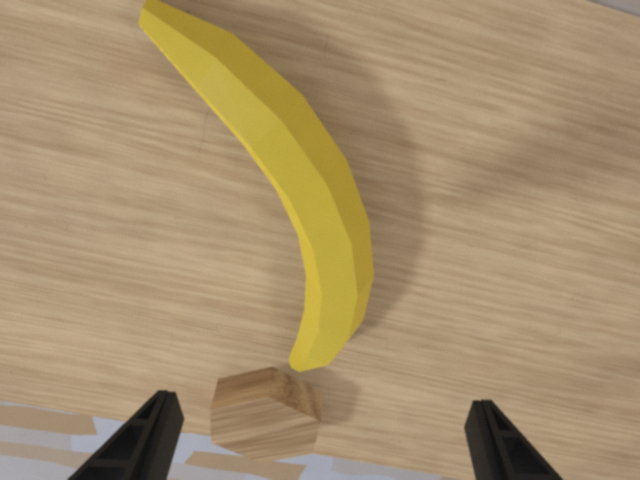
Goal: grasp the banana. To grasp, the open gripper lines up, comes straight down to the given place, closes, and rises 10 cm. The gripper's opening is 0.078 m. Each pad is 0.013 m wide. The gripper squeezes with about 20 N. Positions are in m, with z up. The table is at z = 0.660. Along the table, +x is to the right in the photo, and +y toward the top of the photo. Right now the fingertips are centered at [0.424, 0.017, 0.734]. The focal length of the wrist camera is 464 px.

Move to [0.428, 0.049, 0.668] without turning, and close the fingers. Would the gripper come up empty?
No.
